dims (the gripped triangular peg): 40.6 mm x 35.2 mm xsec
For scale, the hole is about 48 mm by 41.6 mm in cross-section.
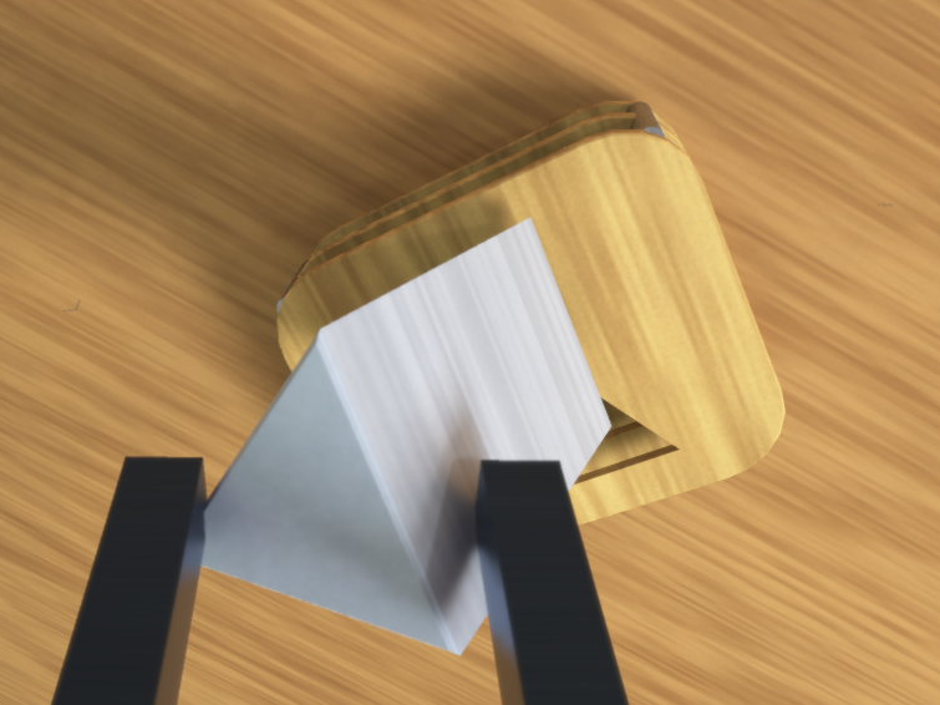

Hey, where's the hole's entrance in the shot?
(538, 434)
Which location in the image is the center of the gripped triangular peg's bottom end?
(514, 342)
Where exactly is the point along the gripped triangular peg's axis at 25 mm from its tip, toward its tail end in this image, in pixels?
(468, 381)
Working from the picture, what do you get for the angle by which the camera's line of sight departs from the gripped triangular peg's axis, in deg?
23°
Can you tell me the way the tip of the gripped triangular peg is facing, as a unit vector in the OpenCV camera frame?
[0.47, -0.34, 0.82]
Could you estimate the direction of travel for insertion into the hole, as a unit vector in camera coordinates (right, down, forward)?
[0.19, -0.48, 0.85]
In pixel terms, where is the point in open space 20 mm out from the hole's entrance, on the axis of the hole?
(538, 486)
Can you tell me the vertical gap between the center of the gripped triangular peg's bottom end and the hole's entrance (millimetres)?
7 mm
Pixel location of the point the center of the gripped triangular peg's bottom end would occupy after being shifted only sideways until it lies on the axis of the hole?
(538, 451)
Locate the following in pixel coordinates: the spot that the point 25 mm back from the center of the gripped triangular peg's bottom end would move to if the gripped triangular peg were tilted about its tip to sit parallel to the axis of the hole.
(510, 403)
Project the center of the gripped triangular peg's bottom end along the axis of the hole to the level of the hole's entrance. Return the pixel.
(514, 327)
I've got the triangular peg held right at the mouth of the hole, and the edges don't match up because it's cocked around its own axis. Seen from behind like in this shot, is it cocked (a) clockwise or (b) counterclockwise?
a
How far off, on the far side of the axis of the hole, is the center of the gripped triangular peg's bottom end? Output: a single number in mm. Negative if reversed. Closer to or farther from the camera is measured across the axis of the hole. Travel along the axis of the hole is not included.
-23
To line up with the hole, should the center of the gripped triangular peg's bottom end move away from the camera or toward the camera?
Away
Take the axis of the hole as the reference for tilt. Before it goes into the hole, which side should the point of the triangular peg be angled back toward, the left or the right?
It should be angled back toward the left.
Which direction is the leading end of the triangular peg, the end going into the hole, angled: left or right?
right
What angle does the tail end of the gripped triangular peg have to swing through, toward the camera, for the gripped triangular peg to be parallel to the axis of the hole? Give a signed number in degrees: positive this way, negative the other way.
-8
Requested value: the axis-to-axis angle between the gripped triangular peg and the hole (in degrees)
18°
